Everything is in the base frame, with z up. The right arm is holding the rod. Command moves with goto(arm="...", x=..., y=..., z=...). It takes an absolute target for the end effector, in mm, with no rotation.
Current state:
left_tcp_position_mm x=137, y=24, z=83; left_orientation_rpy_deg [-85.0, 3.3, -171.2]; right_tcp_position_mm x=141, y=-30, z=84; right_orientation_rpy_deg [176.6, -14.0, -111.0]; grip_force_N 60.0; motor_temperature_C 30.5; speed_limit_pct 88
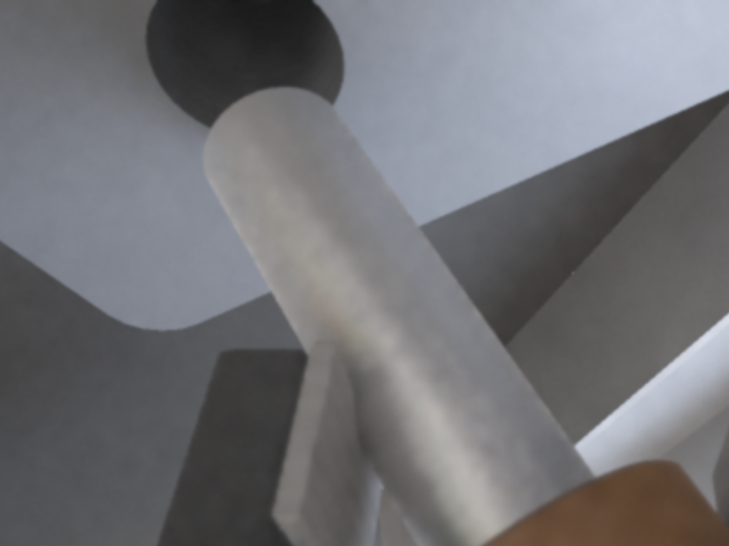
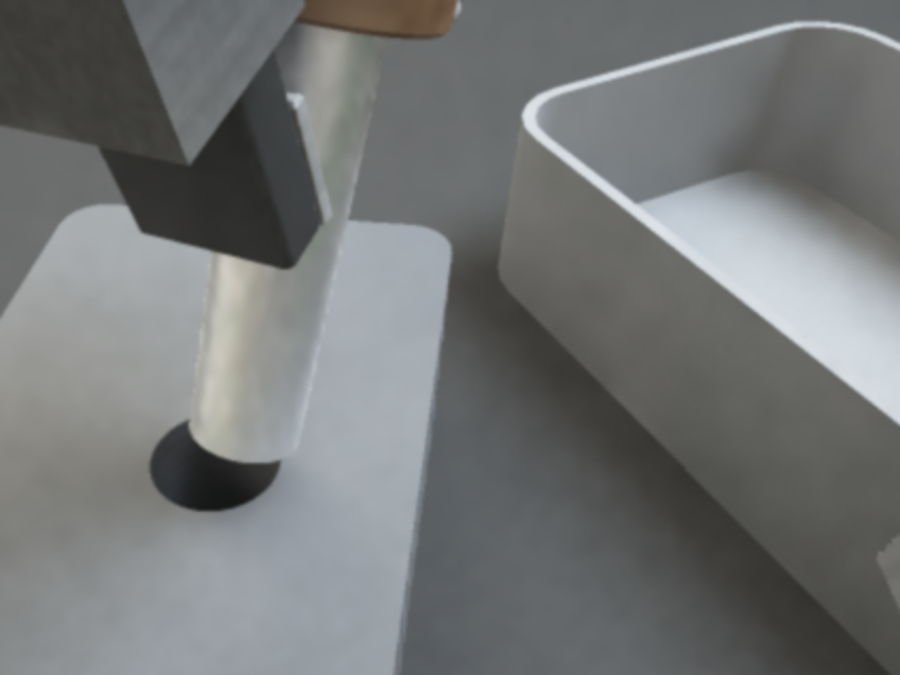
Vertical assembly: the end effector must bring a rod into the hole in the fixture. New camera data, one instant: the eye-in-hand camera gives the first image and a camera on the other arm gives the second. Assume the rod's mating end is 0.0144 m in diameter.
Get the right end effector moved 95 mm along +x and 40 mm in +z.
goto(arm="right", x=236, y=-30, z=124)

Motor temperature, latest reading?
30.5 C
